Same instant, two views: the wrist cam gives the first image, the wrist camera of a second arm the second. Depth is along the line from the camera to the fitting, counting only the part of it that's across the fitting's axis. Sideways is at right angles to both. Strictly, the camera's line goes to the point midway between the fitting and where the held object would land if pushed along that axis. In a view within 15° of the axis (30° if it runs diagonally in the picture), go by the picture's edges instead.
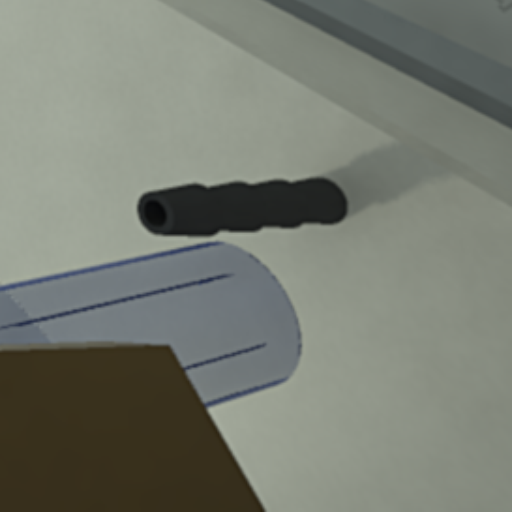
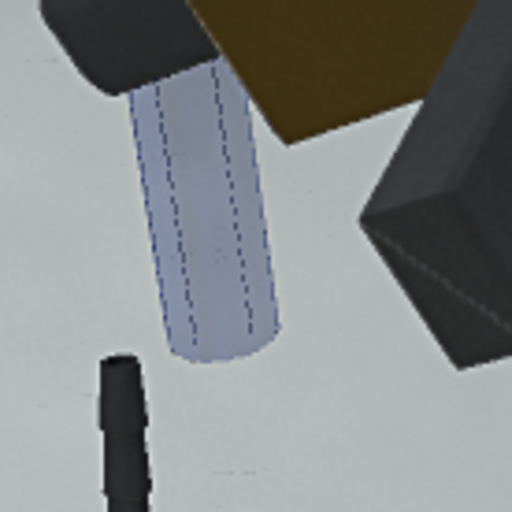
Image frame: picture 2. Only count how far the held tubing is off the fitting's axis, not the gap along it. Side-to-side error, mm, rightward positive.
8 mm
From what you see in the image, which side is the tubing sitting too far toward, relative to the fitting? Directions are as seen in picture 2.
The right
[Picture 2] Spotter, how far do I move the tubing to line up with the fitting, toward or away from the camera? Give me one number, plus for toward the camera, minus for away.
-4 mm
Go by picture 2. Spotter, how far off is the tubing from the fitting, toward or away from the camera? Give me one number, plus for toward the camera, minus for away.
+4 mm
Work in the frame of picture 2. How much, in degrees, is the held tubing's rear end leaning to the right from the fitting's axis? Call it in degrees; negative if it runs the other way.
-5.1
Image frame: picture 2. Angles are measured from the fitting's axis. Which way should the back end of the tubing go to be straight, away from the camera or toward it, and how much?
Away from the camera, 5.8 degrees.
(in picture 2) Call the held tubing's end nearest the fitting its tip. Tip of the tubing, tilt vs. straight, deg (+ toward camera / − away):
-5.8°
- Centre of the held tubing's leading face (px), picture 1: (239, 311)
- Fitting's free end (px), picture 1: (154, 213)
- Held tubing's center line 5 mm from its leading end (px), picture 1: (187, 324)
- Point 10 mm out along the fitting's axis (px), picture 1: (67, 220)
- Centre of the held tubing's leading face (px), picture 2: (223, 338)
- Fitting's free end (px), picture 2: (119, 361)
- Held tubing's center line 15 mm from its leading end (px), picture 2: (198, 171)
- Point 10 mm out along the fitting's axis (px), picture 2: (112, 248)
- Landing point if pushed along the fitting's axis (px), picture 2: (225, 370)
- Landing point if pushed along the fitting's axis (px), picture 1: (263, 306)
